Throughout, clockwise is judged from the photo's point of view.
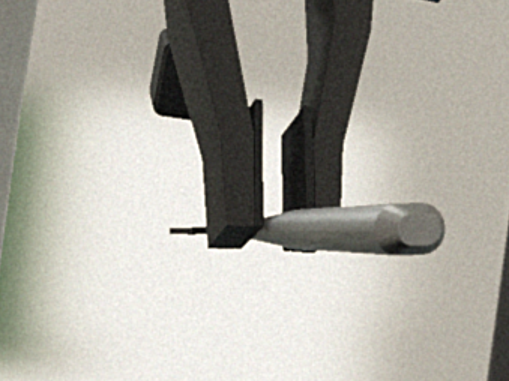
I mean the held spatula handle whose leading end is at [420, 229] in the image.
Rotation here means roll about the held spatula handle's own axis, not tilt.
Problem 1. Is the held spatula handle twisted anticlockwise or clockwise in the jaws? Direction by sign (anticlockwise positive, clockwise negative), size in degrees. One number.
+5

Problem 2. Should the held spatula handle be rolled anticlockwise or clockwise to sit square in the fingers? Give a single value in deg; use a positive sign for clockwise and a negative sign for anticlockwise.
+5
